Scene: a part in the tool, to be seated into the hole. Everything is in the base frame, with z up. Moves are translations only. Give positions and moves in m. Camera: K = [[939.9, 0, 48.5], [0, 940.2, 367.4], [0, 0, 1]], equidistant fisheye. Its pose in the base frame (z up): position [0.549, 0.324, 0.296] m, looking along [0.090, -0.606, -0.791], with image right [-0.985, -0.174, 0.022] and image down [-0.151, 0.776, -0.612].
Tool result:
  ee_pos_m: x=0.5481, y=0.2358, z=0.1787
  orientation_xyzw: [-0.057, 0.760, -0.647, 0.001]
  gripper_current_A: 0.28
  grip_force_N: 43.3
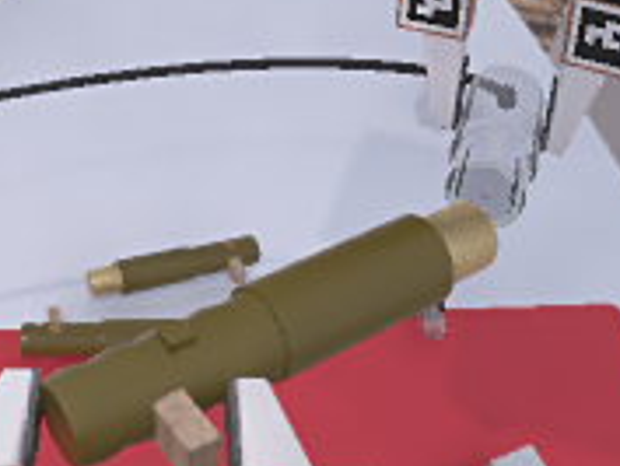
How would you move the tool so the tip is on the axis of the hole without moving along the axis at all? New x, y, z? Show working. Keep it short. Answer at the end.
Now at x=0.5481, y=0.2358, z=0.1787
Move by x=-0.0013, y=0.0012, z=-0.0092
x: 0.5481 - 0.0013 = 0.5468
y: 0.2358 + 0.0012 = 0.2370
z: 0.1787 - 0.0092 = 0.1695
So: x=0.5468, y=0.2370, z=0.1695
